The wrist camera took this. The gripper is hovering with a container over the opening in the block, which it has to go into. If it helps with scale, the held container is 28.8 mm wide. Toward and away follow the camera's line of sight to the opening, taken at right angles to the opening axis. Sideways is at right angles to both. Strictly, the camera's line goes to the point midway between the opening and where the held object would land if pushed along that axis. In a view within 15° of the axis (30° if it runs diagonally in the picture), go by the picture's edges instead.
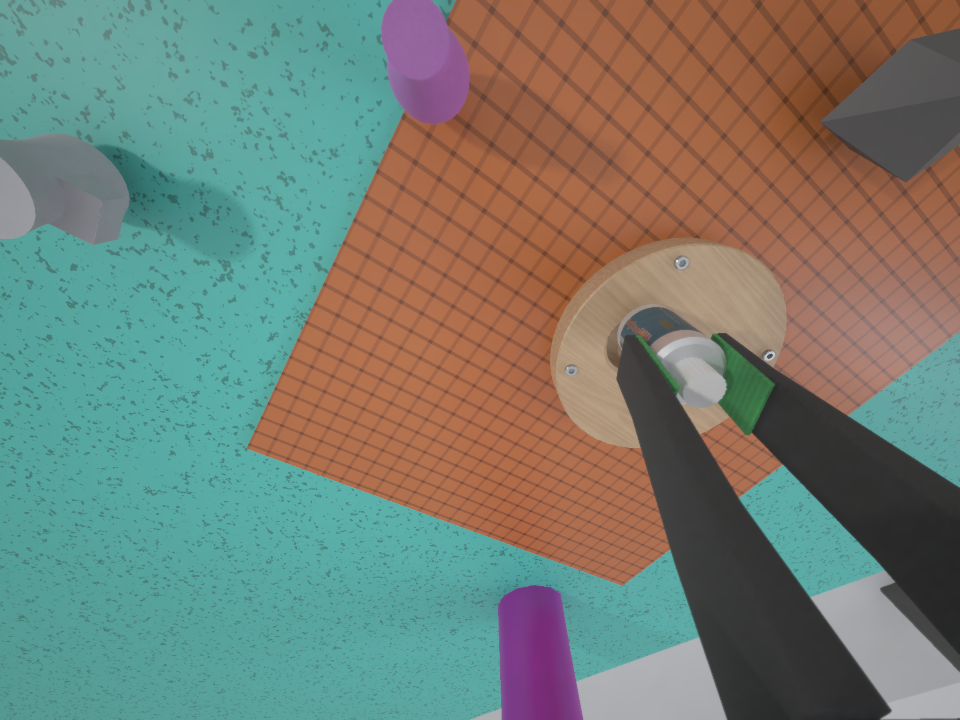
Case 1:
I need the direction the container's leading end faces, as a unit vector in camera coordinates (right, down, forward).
[0.05, -0.42, 0.91]
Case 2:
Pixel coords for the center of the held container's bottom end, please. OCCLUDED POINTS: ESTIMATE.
(646,331)
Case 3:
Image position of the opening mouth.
(638,346)
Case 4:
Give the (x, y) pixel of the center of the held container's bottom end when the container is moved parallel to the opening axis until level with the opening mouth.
(642,327)
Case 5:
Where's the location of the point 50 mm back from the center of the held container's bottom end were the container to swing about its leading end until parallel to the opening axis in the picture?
(706,386)
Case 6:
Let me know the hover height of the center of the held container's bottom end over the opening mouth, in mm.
4 mm
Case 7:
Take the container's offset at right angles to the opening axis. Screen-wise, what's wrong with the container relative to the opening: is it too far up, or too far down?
It's too far up on the screen.
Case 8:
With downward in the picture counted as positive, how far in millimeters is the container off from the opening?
-8 mm
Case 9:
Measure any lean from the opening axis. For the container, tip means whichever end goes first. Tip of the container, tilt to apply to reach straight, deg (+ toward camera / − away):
8°
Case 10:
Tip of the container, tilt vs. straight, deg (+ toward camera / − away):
-8°
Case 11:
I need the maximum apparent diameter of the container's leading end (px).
54 px
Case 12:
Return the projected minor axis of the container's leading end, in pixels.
45 px
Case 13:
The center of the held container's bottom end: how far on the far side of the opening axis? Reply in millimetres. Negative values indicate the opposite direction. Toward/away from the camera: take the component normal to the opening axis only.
-7
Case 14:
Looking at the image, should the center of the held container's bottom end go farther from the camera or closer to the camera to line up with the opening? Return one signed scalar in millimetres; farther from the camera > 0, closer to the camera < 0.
+7
